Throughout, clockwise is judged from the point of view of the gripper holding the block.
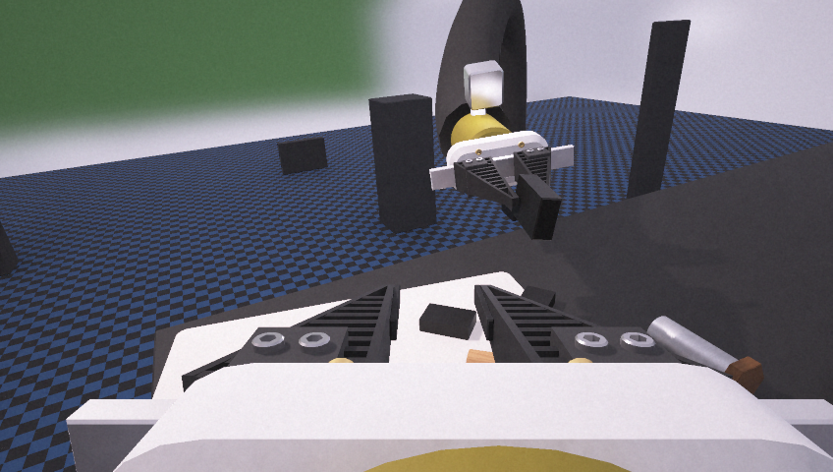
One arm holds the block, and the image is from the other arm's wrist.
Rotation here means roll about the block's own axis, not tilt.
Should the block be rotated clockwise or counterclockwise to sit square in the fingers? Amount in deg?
Clockwise, 14°
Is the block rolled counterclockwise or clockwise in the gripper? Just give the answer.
Counterclockwise
